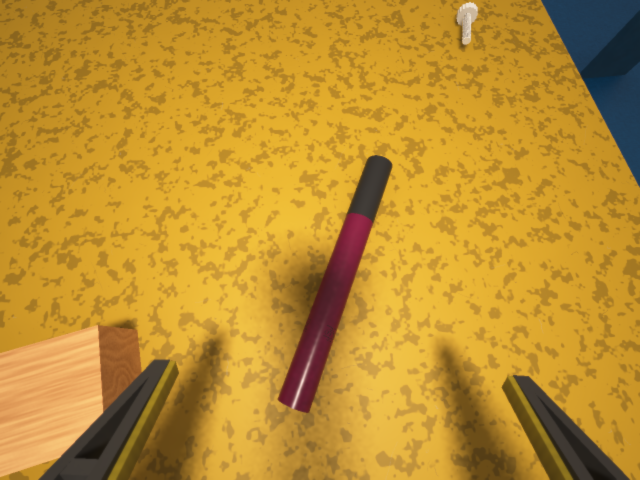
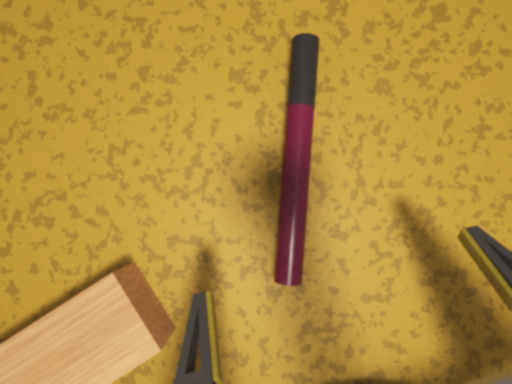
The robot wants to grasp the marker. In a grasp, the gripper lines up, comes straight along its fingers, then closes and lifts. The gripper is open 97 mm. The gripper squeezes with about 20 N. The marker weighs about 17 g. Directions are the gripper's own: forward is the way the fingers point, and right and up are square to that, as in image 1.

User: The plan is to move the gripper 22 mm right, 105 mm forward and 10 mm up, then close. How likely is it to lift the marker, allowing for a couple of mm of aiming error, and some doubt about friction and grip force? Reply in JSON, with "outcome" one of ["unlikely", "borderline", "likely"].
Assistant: {"outcome": "borderline"}

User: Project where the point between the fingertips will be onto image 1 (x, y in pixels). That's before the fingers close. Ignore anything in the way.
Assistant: (374, 204)

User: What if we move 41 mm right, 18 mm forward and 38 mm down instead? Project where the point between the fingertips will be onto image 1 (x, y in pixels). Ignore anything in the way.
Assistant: (432, 400)
